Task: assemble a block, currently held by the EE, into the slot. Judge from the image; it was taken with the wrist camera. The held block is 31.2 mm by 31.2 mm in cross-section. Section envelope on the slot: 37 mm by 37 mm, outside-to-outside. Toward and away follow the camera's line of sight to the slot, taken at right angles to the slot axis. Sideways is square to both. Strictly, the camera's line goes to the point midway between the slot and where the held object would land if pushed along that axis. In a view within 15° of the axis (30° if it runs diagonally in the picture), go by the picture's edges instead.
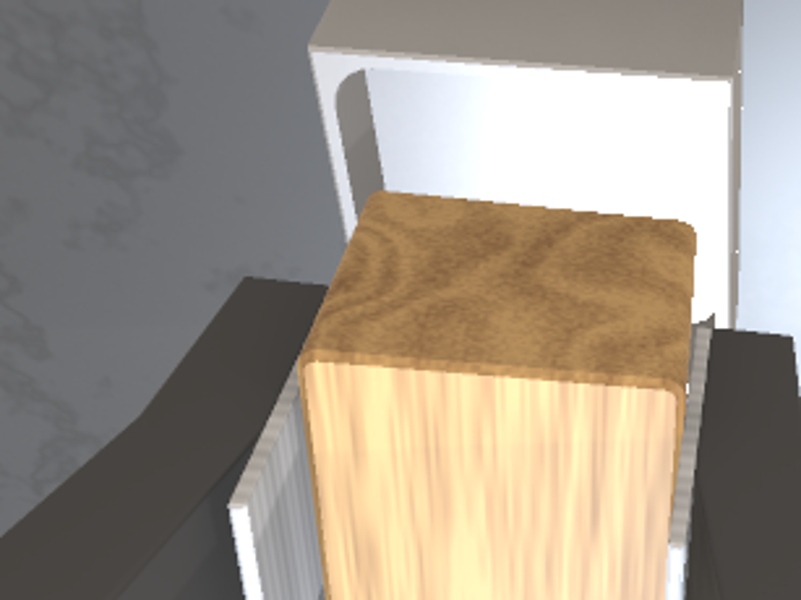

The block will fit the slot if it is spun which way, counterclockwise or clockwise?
counterclockwise
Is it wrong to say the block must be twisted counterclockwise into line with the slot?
No
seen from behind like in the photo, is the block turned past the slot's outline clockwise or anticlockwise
clockwise
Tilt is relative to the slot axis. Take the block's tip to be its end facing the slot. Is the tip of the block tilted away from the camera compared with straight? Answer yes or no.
yes
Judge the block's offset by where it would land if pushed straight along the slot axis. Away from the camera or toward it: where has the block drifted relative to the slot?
Away from it
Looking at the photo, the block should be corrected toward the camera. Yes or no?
Yes
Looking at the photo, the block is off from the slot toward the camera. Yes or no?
No
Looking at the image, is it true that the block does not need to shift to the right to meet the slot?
Yes
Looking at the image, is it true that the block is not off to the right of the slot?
No
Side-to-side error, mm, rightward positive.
2.1 mm
